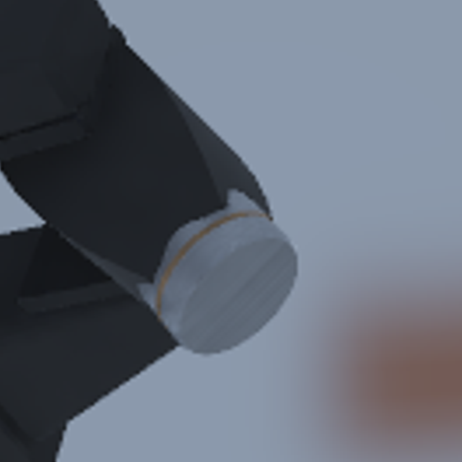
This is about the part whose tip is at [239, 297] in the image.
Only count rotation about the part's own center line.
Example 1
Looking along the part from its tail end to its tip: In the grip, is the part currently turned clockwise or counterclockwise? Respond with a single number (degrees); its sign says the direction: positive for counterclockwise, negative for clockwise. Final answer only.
-12

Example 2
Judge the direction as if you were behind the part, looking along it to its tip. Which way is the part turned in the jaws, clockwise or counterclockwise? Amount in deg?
clockwise, 12°

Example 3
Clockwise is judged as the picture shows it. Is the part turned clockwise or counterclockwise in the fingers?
counterclockwise

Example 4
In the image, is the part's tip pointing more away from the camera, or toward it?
toward
